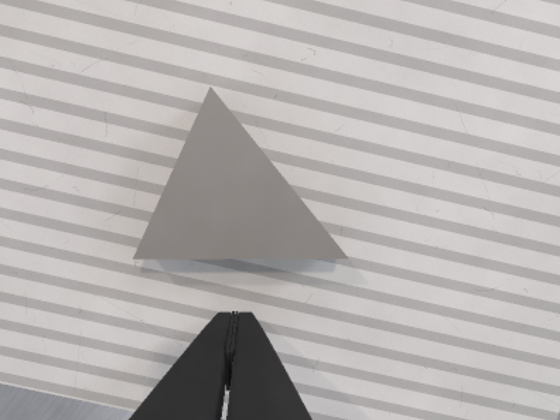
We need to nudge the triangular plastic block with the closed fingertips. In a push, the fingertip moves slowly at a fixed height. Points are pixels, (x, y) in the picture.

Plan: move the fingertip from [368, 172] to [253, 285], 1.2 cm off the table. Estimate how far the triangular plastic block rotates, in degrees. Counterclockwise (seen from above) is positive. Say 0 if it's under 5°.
-53
